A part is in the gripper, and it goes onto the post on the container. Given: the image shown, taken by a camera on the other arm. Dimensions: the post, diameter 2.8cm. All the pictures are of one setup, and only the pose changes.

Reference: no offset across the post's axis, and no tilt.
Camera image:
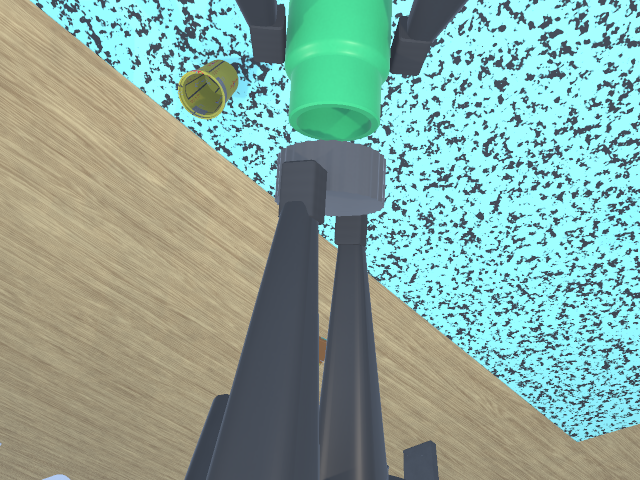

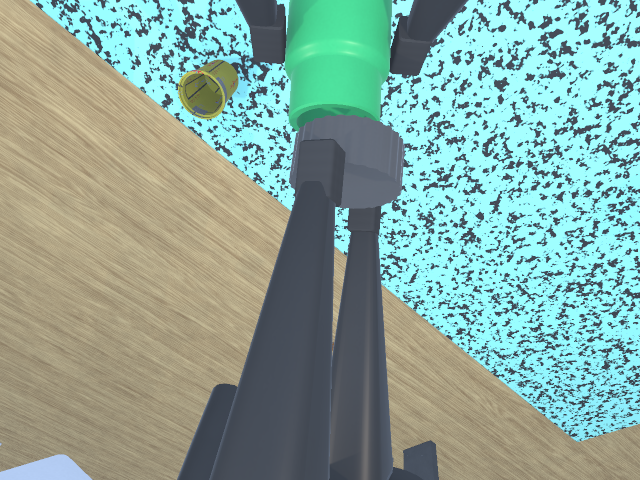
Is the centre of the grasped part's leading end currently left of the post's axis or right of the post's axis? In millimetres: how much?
right, 5.0 mm
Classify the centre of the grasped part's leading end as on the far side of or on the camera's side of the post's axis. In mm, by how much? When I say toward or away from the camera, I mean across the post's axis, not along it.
camera's side, 2.2 mm
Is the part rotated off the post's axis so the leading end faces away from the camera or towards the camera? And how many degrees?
away, 8°

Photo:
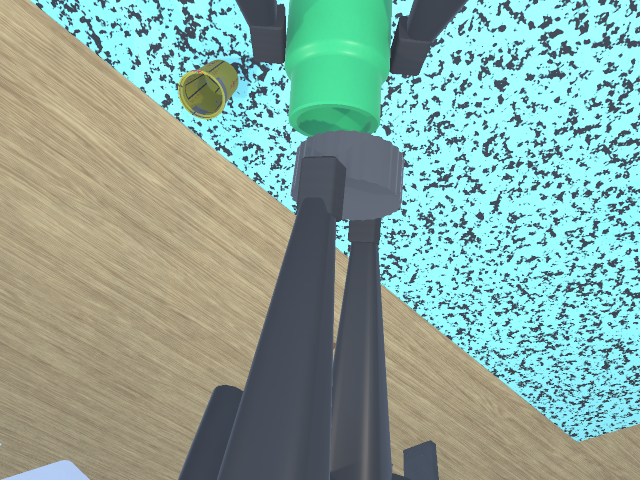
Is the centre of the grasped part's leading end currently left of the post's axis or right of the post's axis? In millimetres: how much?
right, 5.4 mm
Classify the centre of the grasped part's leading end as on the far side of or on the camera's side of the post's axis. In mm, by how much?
far side, 0.4 mm
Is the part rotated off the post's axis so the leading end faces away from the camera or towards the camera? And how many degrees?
away, 8°

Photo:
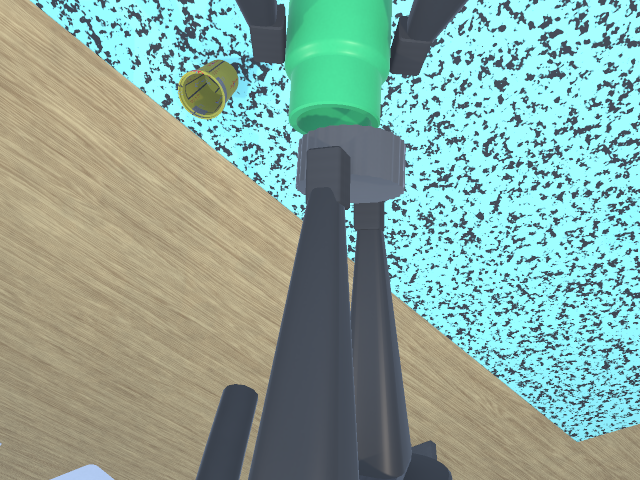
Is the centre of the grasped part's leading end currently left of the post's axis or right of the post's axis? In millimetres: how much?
right, 5.8 mm
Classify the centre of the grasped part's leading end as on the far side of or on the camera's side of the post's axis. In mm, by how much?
far side, 0.9 mm
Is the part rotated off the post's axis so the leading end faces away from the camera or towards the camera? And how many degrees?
0°

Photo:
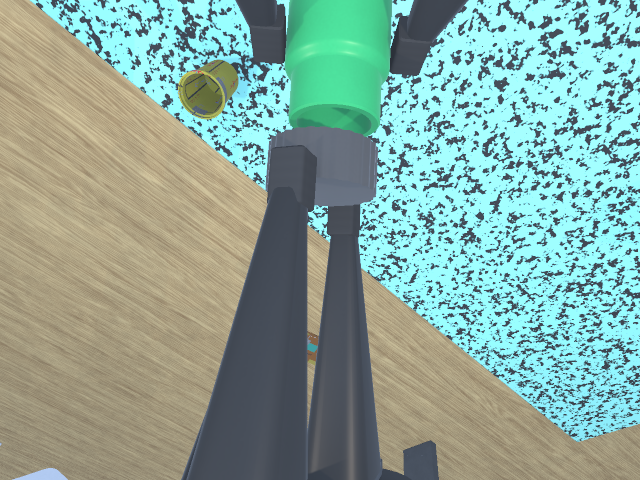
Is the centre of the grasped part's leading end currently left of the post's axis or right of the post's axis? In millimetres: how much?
left, 2.7 mm
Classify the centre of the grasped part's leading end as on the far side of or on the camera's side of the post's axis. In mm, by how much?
camera's side, 1.8 mm
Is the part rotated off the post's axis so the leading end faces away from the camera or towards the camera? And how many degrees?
0°

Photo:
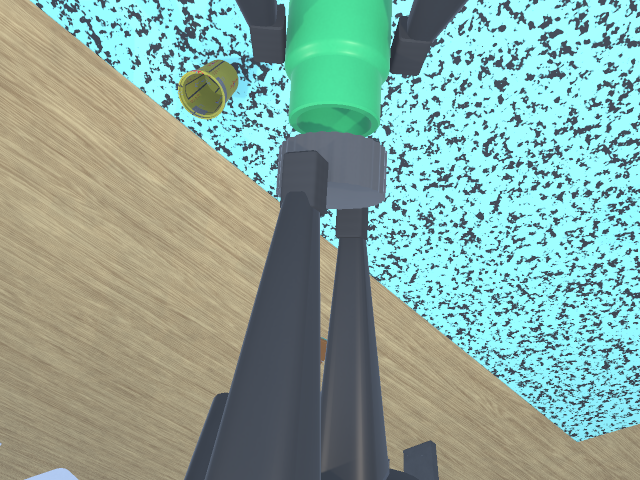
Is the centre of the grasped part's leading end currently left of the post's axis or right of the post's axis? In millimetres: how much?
right, 0.2 mm
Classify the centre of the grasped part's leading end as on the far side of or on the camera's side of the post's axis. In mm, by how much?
camera's side, 0.1 mm
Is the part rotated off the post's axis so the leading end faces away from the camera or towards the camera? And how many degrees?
0°

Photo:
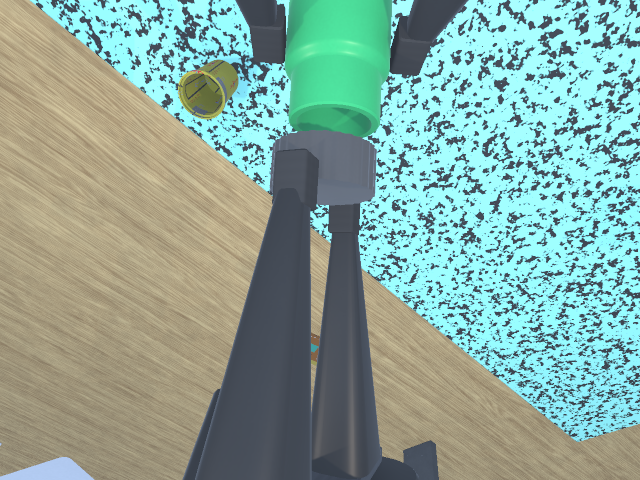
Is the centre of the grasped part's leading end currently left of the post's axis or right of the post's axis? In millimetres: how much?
left, 2.4 mm
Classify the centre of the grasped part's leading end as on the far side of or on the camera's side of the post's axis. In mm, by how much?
far side, 4.0 mm
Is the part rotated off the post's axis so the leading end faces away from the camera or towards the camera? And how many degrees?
0°

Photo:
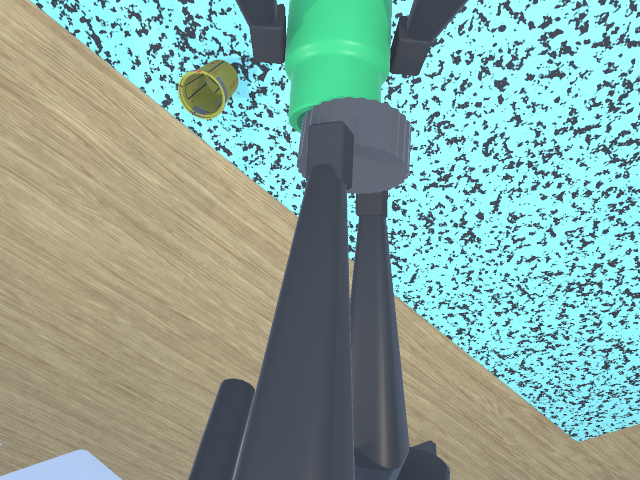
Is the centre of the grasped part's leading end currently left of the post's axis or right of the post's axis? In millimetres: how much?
right, 6.7 mm
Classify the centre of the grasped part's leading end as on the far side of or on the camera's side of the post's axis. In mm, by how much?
camera's side, 2.1 mm
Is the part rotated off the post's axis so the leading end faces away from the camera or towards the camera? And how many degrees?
away, 8°
